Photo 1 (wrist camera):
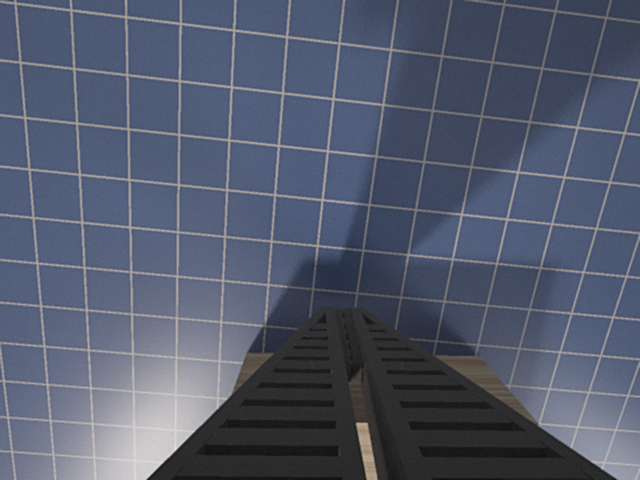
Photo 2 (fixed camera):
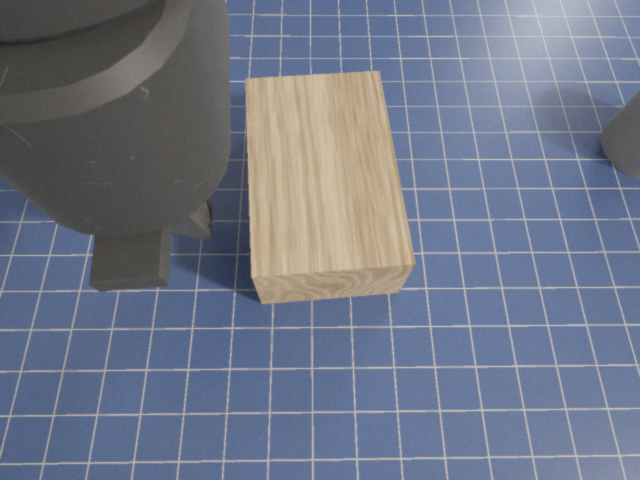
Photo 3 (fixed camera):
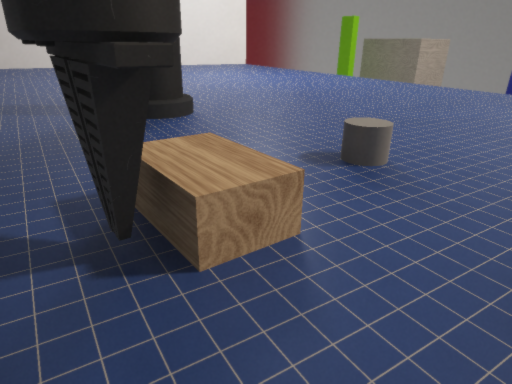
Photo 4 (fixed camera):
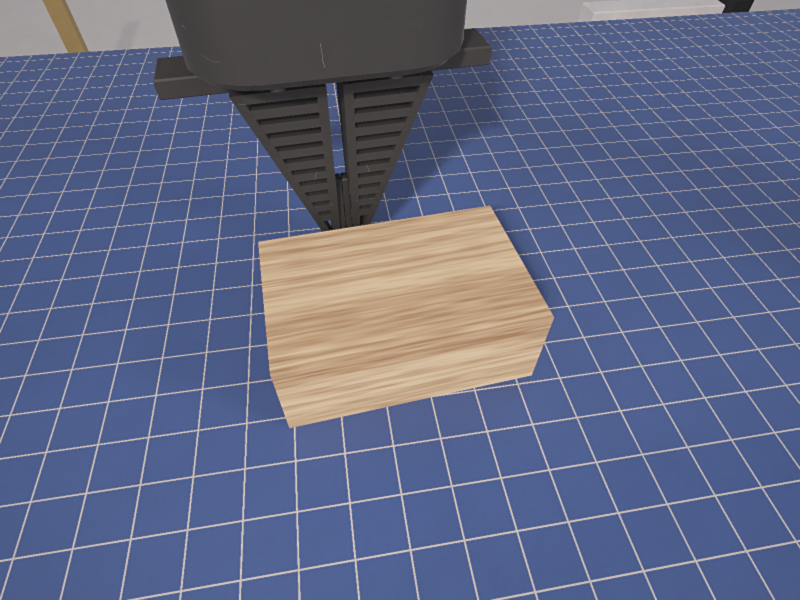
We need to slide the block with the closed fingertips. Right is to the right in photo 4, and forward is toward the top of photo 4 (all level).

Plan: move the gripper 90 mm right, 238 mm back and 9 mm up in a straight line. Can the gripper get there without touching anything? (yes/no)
no
